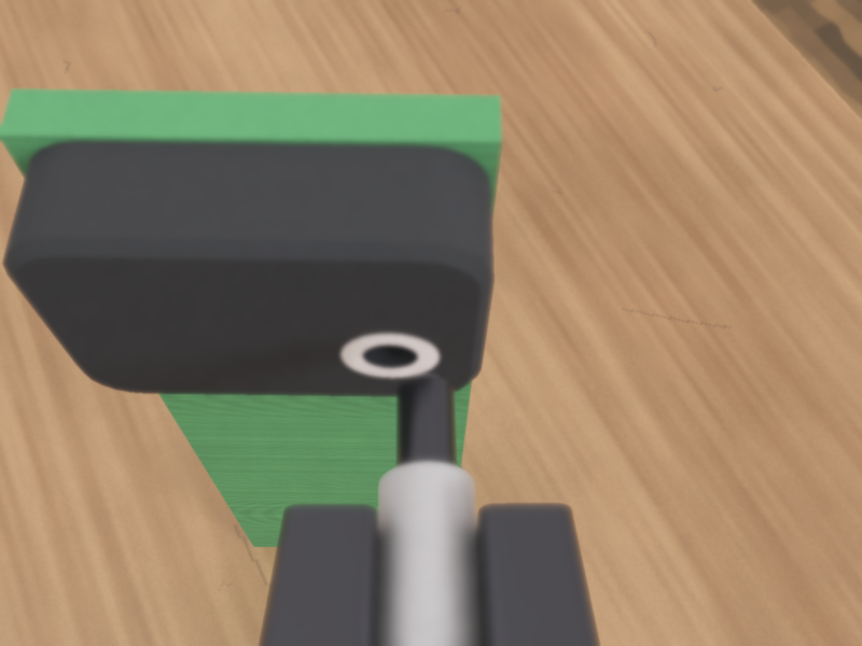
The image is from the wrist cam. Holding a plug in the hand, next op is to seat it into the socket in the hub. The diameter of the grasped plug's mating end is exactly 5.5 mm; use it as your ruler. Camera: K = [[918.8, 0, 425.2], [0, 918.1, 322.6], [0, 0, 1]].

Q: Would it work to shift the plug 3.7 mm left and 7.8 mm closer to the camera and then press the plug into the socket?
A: Not yet. That move goes the wrong way. Tilt the plug's rear end 10.7 degrees farther from the camera, pivoting on its tip. Shift the plug 3.7 mm left and 7.8 mm farther from the camera. Then push it straight in.
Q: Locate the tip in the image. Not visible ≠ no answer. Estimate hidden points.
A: (425, 385)
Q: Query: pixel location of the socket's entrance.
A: (390, 356)
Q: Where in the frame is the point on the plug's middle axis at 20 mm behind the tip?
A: (427, 582)
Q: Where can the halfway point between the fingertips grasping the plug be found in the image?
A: (427, 542)
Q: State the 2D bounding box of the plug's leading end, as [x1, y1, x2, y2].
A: [405, 373, 445, 396]
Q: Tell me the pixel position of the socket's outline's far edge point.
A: (390, 368)
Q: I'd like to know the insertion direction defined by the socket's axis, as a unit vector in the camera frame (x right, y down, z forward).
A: [0.01, -0.88, 0.47]
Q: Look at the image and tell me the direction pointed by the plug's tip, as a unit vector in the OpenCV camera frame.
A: [-0.01, -0.78, 0.62]
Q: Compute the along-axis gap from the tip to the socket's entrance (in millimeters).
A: 6.8 mm
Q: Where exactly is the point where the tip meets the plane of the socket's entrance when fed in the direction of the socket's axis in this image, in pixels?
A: (426, 323)
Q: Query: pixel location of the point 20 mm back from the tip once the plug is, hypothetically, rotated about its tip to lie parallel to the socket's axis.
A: (423, 595)
